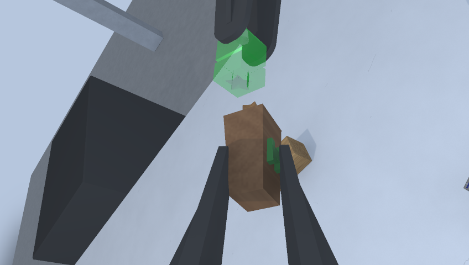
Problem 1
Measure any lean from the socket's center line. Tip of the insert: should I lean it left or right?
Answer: Right.
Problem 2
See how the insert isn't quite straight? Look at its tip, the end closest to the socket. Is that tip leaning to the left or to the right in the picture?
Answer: Left
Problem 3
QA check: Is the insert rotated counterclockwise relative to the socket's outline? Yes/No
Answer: No
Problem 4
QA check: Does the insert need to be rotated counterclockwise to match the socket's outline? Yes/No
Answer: Yes
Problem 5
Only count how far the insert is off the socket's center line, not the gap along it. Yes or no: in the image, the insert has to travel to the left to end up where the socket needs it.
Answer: Yes
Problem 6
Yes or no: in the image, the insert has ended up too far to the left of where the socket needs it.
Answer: No
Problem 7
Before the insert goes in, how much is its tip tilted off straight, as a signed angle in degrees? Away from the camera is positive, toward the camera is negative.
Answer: +7°
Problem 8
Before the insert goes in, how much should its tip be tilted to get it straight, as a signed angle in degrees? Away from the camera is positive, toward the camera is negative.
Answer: -7°
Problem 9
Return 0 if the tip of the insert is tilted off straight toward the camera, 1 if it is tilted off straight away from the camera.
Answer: 1
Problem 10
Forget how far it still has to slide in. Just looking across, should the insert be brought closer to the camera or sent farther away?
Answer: closer
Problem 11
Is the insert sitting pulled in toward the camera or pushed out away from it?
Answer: Pushed out away from the camera, 5.6 mm.
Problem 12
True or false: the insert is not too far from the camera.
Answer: False
